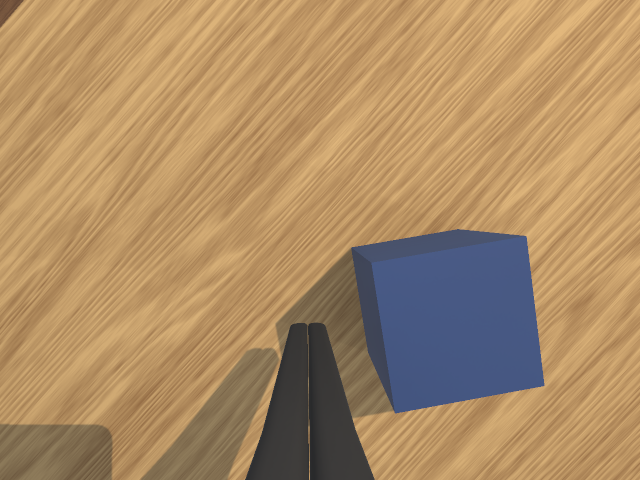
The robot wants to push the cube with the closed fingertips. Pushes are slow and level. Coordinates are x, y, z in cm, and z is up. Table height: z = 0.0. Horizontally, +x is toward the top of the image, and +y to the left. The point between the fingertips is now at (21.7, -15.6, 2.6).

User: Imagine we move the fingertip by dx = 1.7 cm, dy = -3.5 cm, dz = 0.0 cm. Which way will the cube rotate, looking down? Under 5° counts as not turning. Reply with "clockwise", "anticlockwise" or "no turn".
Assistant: clockwise
